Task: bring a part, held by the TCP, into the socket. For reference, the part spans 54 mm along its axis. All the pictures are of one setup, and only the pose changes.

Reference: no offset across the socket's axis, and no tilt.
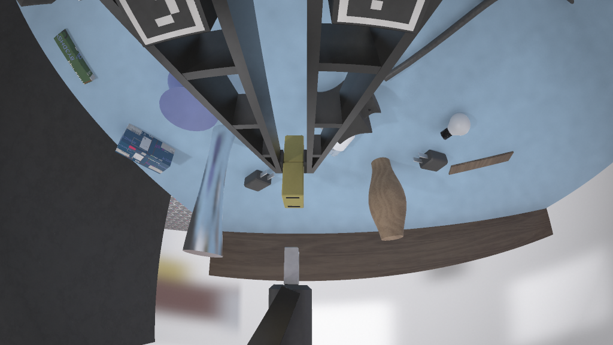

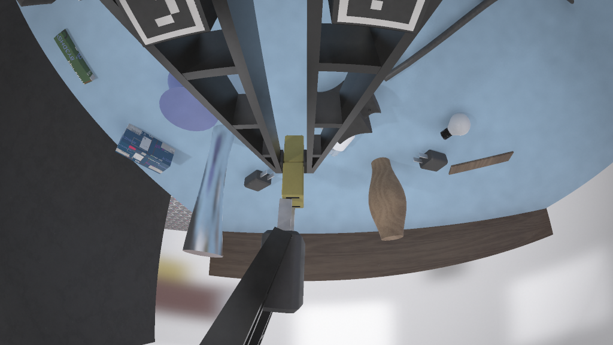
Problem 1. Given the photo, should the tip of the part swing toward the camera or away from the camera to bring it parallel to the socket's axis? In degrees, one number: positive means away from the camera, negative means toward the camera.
1.6

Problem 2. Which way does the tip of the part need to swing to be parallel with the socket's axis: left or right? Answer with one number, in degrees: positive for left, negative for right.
1.9

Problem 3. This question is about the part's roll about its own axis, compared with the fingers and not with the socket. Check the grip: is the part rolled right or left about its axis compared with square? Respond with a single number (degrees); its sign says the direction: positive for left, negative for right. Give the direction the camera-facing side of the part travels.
3.5
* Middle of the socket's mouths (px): (293, 202)
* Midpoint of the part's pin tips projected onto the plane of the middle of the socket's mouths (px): (287, 202)
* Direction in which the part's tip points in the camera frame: [0.03, -0.89, 0.46]

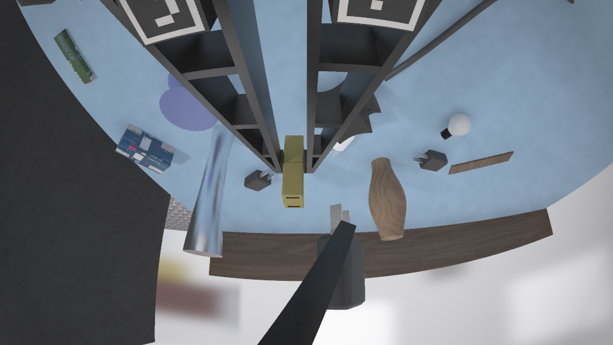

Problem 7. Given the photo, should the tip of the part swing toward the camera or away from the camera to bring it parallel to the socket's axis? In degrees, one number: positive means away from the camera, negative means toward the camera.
1.2

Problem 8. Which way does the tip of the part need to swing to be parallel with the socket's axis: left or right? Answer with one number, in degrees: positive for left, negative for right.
1.1

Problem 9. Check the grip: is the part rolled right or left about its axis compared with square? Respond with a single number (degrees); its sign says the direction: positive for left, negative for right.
29.5
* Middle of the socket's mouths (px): (293, 202)
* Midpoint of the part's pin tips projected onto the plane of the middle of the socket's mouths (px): (340, 207)
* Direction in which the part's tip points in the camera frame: [0.02, -0.89, 0.46]

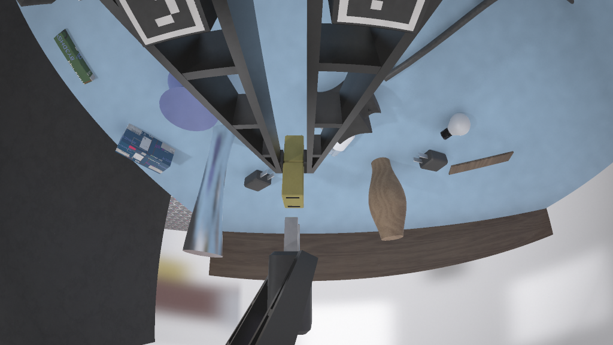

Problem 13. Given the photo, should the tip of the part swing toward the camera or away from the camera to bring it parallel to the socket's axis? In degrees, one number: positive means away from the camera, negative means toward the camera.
0.0

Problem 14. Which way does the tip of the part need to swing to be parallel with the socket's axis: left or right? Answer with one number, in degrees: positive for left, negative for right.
0.0

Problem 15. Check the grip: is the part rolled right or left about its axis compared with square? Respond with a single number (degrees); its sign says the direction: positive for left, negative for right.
23.4
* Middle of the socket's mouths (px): (293, 202)
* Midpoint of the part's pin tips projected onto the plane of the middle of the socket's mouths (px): (293, 202)
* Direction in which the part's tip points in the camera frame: [0.00, -0.88, 0.48]

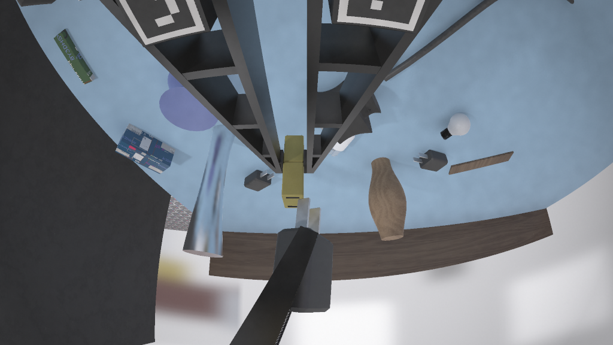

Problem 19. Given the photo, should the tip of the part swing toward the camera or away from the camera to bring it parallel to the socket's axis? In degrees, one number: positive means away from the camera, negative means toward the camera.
-3.2

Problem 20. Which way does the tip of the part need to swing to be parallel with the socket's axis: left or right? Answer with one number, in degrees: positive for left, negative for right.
4.6

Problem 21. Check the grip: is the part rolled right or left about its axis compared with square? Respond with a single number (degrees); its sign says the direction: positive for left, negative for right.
28.2
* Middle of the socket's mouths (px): (293, 202)
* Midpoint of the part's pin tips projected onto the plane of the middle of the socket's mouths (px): (310, 202)
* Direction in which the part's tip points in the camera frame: [0.08, -0.85, 0.53]

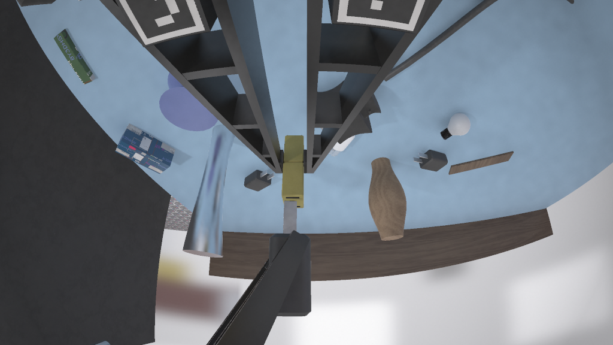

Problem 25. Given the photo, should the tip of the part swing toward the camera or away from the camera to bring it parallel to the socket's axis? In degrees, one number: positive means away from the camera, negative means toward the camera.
2.3

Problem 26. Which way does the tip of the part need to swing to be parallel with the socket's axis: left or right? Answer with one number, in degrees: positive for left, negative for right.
-0.5

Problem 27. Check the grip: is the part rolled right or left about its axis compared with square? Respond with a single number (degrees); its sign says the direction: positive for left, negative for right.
9.7
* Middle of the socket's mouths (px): (293, 202)
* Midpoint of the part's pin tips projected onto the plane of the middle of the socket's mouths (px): (290, 201)
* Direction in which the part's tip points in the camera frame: [-0.01, -0.90, 0.44]

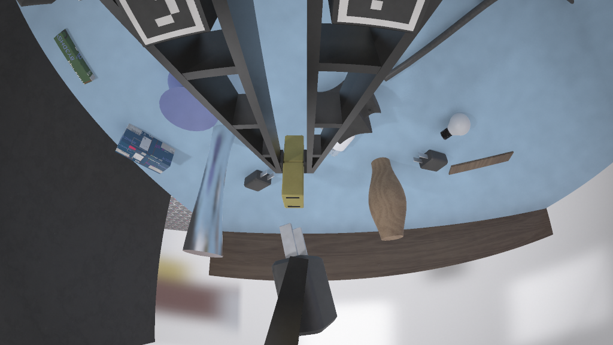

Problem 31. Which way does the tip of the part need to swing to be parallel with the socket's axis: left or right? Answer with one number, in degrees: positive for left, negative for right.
-13.0

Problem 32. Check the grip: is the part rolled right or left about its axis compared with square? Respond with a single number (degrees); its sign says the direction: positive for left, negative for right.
22.3
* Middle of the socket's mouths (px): (293, 202)
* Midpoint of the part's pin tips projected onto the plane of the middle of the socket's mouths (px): (291, 205)
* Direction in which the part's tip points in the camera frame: [-0.22, -0.86, 0.46]

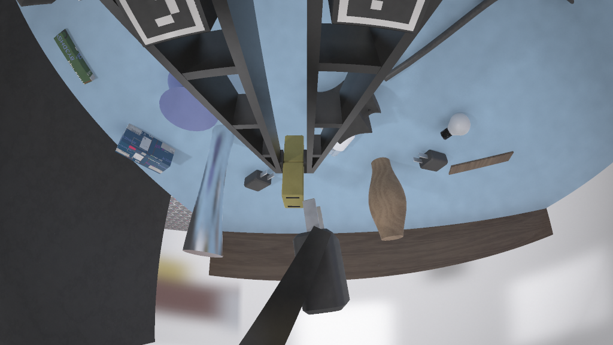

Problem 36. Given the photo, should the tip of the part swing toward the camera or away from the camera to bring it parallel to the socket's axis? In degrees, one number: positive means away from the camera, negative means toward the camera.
-0.5

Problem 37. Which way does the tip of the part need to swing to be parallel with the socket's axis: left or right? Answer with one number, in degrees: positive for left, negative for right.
-8.1

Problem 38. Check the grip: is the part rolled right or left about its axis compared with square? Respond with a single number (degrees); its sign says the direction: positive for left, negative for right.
15.6
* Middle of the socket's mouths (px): (293, 202)
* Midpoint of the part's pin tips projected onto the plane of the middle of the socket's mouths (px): (311, 202)
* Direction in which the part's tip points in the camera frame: [-0.14, -0.87, 0.48]
